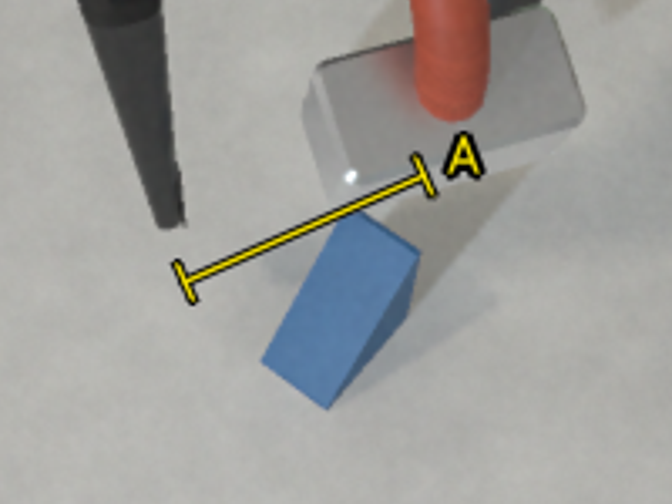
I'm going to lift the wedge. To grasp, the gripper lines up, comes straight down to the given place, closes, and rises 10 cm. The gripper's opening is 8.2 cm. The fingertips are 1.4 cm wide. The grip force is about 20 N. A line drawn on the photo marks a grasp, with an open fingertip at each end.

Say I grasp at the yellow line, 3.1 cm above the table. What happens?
It slips out as the fingers close.
